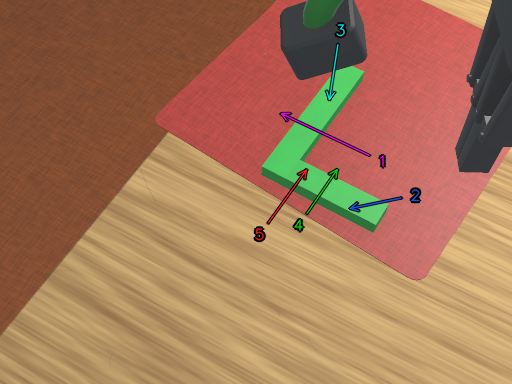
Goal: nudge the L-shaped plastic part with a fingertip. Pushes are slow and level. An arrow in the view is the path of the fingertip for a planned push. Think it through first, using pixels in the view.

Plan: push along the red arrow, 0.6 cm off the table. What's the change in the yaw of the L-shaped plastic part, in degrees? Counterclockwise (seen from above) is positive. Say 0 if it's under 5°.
Center of mass: [322, 147]
Path: [268, 222] to [306, 170]
The line of the push goes through the center of mass.
That leaves almost no lever to turn it.
Answer: 0
